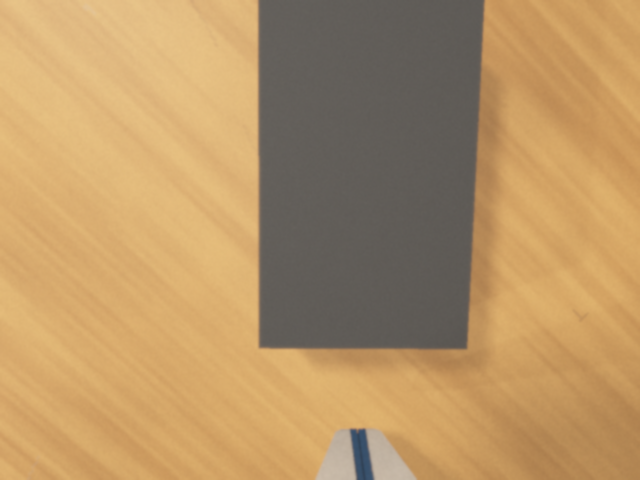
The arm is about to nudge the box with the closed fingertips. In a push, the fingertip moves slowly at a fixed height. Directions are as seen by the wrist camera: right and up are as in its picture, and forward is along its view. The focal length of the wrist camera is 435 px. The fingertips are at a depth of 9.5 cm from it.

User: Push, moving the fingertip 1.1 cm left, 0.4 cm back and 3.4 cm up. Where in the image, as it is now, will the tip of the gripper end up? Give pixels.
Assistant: [304, 281]

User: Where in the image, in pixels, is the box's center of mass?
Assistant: [361, 179]

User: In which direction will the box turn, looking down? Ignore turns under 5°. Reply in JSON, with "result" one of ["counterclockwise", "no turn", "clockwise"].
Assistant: {"result": "clockwise"}

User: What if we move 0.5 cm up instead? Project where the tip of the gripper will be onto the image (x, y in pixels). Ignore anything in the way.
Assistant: [357, 411]

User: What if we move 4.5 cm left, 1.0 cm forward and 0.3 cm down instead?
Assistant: [167, 430]

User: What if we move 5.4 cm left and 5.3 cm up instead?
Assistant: [110, 190]
